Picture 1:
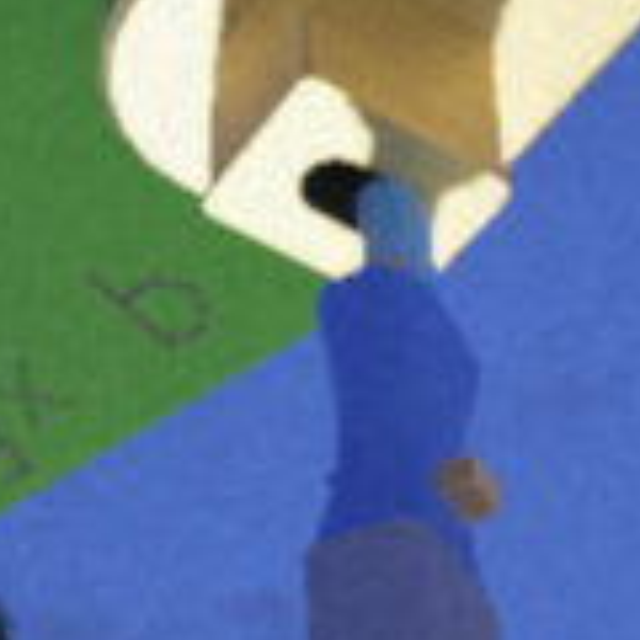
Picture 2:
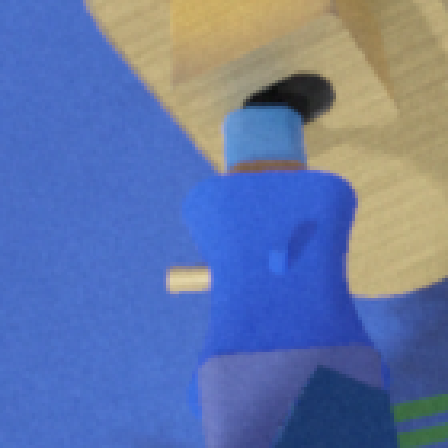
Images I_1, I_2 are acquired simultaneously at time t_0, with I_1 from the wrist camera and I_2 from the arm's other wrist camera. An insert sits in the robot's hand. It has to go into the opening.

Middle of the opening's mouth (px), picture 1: [357, 199]
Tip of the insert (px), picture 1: [397, 215]
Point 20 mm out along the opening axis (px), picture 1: [365, 455]
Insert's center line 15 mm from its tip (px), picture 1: [400, 403]
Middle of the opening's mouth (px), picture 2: [288, 104]
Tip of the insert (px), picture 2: [262, 123]
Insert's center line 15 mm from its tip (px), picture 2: [276, 250]
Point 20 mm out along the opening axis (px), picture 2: [311, 283]
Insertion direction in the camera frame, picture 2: [-0.22, -0.67, 0.71]
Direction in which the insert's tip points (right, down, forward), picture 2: [-0.23, -0.65, 0.72]
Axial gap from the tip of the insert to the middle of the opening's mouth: 0.2 mm
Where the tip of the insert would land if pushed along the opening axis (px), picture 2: [262, 122]
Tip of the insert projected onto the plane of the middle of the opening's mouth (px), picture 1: [397, 213]
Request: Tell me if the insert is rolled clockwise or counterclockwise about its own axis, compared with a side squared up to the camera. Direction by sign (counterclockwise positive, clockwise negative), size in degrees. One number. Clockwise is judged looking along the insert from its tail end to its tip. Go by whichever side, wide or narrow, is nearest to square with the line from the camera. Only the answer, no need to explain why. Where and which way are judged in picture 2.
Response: -3
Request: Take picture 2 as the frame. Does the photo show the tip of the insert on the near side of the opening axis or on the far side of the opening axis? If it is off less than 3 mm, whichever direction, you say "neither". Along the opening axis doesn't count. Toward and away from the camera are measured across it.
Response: neither
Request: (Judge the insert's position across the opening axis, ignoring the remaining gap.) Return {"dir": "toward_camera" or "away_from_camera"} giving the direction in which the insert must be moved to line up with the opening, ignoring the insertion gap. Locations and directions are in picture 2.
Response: {"dir": "toward_camera"}
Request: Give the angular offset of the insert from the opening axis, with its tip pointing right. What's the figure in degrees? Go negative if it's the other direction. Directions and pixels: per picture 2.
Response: 0
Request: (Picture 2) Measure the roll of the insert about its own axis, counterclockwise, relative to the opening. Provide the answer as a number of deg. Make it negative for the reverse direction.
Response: -29
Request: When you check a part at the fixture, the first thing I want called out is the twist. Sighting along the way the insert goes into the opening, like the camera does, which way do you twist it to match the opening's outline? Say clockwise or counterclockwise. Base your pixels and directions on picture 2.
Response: counterclockwise
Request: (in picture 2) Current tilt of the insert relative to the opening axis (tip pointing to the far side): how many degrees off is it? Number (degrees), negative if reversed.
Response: 1
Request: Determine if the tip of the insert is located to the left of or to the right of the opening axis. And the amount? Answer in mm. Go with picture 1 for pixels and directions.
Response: 2.3 mm right
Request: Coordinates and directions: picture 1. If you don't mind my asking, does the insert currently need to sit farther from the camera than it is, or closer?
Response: closer
